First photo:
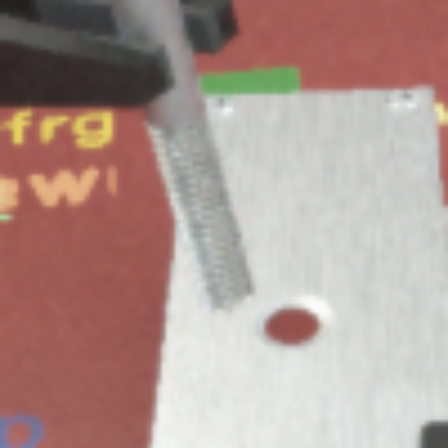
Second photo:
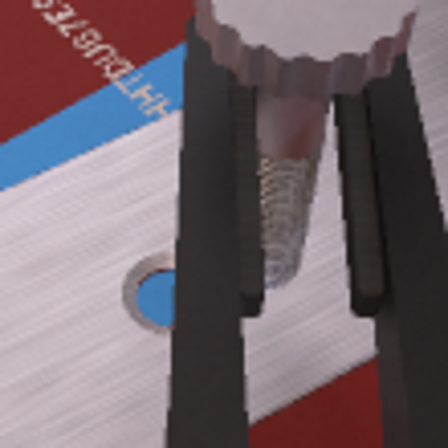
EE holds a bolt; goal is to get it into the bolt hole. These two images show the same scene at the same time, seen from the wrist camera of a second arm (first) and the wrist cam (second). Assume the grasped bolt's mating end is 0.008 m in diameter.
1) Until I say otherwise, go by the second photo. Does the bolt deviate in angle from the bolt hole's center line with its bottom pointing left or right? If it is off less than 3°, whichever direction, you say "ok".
ok

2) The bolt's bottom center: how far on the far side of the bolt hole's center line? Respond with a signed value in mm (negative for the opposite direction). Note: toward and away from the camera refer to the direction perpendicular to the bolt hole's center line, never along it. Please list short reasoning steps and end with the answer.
The second photo: bottom at [266, 259], bolt hole at [172, 293]
The first photo: bottom at [228, 296], bolt hole at [292, 321]
Let g be the gap along the axis, d the offset away from the second photo's camera, and s the offset to the right in the second photo
s ≈ 10.3 mm
In the second photo it looks 4.7 mm out along the axis: 0.57 g + 0.82 d - 0.04 s = 4.7
In the first photo it looks 4.3 mm out along the axis: 0.75 g - 0.47 d - 0.47 s = 4.3
Solving: g = 11.2 mm, d = -1.6 mm
So: -1.6

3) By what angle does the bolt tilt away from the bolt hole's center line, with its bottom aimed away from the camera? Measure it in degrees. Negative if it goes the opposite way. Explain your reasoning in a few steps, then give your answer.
If it were straight, the bolt would be seen about 37° from end-on
It's seen about 27° from end-on
Its upper end leans 37 - 27 = 10° closer to the camera, so its bottom points farther from the camera
So: 10
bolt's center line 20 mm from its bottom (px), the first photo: [192, 170]
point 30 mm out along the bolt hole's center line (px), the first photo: [273, 152]
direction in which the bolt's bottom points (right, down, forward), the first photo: [0.13, 0.75, 0.65]
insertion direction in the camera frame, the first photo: [0.00, 0.68, 0.73]
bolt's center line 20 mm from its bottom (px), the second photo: [279, 169]
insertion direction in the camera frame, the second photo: [0.00, 0.69, 0.72]
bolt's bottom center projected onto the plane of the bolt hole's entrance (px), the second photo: [257, 316]
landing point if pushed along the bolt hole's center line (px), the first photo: [237, 355]

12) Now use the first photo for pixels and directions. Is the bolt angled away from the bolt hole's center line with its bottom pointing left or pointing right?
right

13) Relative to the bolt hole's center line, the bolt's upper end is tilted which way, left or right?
left

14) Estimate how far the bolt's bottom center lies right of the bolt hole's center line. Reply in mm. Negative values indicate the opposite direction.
-8.6

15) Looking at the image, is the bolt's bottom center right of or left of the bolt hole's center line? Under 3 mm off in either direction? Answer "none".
left
